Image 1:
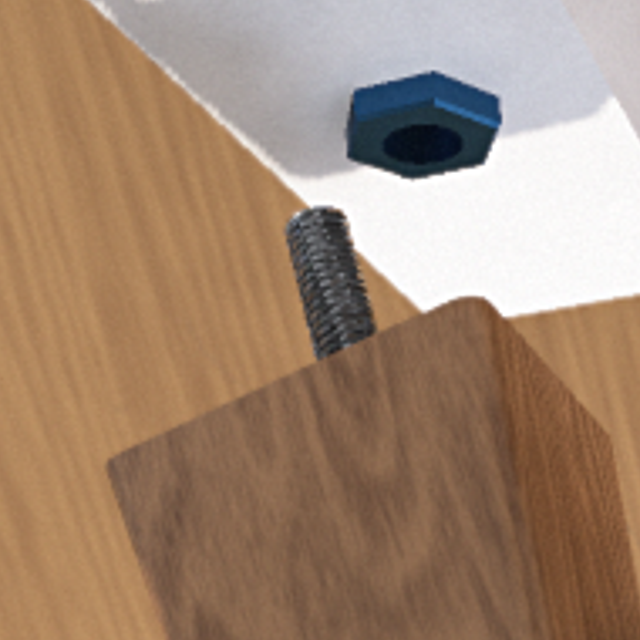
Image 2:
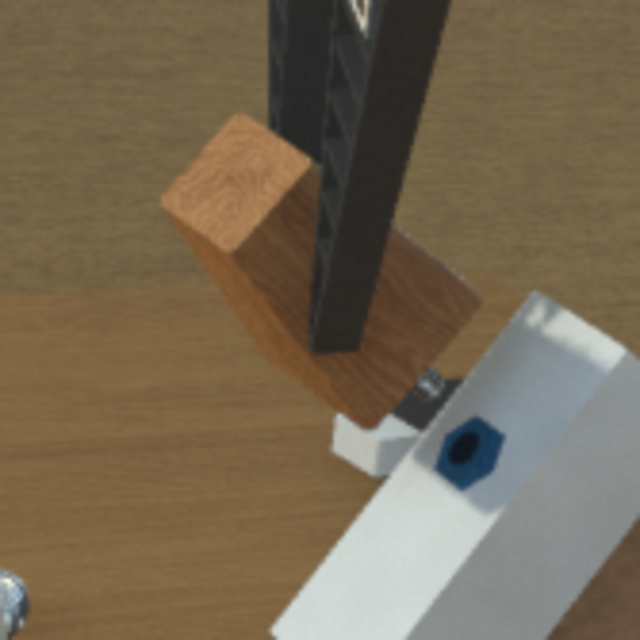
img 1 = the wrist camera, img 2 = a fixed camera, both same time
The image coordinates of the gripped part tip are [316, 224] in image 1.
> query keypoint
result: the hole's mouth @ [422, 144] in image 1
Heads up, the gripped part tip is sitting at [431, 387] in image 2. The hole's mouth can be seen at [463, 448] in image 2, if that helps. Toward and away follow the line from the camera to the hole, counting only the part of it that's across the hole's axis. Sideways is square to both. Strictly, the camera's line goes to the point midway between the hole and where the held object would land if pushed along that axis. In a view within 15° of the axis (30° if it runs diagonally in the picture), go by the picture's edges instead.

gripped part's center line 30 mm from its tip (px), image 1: [392, 521]
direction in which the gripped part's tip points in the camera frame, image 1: [-0.24, -0.86, 0.44]
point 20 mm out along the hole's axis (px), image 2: [394, 395]
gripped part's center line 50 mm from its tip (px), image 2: [304, 254]
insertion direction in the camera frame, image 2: [0.55, 0.50, 0.67]
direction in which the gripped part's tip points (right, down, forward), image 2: [0.32, 0.47, 0.82]
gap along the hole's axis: 9 mm
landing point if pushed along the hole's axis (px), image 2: [460, 410]
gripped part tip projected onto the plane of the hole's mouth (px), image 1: [315, 136]
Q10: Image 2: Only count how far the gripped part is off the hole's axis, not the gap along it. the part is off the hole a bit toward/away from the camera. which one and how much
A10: away, 8 mm
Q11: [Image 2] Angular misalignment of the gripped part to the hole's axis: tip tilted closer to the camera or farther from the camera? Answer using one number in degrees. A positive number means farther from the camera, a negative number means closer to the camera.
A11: +15
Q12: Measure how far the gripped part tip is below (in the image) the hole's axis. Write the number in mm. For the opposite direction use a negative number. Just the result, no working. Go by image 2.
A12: -5
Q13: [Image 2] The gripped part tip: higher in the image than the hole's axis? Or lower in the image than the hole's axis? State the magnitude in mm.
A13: higher, 5 mm
